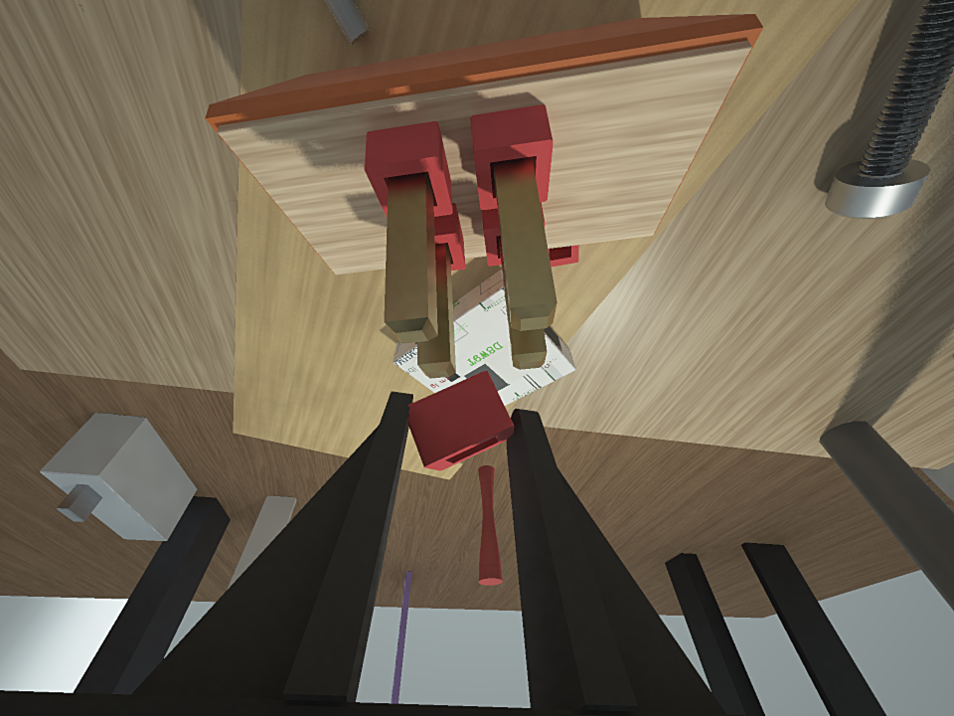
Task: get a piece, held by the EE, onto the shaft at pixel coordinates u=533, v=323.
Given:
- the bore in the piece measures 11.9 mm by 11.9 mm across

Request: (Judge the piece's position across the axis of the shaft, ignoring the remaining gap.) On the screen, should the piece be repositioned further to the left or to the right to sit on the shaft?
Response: It should be repositioned further to the right.

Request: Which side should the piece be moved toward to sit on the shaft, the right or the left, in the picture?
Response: right

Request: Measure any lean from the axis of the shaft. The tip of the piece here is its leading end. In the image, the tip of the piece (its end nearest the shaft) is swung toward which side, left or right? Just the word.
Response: left

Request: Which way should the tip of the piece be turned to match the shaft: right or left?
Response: Right

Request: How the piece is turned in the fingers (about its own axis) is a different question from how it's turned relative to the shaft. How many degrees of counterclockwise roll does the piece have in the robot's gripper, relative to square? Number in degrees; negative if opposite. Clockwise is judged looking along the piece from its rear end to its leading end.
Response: 16.0

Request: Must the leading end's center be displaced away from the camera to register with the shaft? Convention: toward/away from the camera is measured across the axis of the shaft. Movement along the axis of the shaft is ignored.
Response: No

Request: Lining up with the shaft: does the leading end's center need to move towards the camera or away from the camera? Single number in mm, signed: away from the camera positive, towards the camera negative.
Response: -8.5
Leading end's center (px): (451, 398)
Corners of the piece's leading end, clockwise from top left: (401, 407), (487, 368), (491, 391), (422, 423)
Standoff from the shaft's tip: 13.5 mm
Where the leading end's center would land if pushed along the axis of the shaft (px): (449, 346)
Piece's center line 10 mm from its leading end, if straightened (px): (453, 441)
